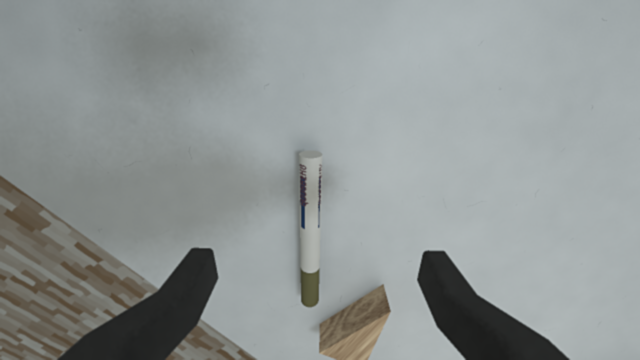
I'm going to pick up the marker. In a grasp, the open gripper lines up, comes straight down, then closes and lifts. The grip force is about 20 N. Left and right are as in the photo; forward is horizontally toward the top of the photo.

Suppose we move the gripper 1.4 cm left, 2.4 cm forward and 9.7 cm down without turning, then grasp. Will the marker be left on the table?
Yes.

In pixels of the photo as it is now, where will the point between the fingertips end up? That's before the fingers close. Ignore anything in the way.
(299, 137)

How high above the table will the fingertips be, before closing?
0.6 cm
